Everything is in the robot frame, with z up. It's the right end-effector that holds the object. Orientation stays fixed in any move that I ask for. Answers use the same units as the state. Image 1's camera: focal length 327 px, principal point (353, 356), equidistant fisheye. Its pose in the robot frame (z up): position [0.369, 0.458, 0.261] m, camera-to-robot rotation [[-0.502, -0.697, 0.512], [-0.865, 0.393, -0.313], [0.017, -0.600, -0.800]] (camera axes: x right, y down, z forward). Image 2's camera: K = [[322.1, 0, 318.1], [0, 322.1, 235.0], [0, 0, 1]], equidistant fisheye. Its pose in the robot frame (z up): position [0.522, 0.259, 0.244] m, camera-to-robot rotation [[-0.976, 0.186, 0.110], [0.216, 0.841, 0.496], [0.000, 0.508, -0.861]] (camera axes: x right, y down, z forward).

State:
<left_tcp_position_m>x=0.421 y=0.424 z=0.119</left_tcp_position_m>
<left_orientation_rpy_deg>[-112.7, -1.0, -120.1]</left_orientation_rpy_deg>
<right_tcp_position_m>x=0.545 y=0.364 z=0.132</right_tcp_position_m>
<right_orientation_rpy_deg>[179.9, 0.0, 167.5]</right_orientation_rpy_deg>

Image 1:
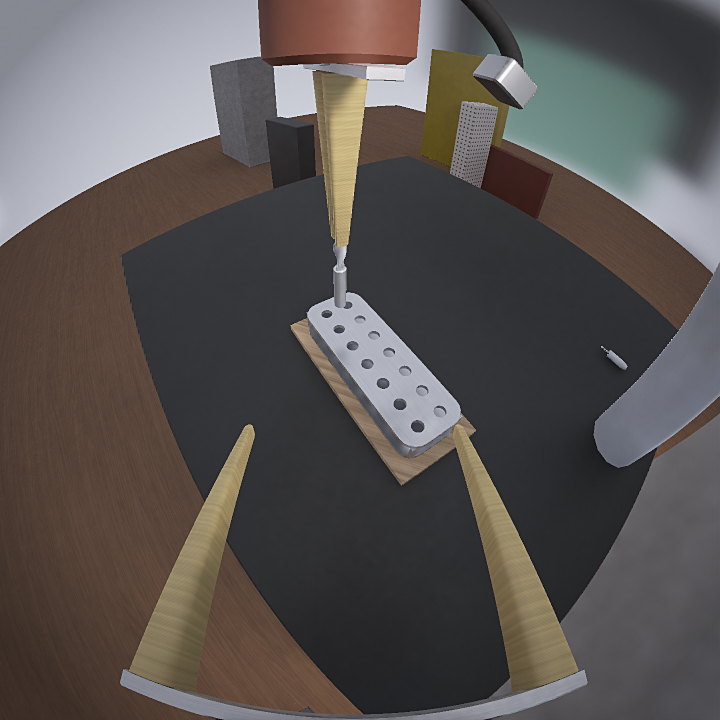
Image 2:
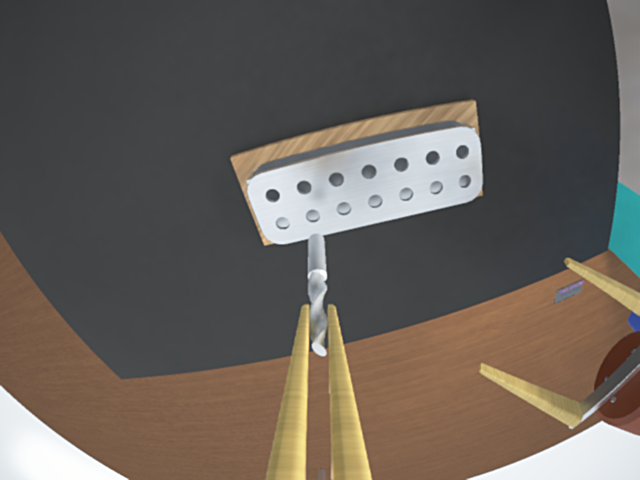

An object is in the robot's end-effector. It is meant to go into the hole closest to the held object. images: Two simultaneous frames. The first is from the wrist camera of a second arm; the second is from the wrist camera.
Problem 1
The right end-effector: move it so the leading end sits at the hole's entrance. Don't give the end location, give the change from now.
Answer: x=0.003 y=0.000 z=-0.034
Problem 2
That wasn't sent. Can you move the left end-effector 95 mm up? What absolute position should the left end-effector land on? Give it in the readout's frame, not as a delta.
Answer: x=0.421 y=0.424 z=0.214
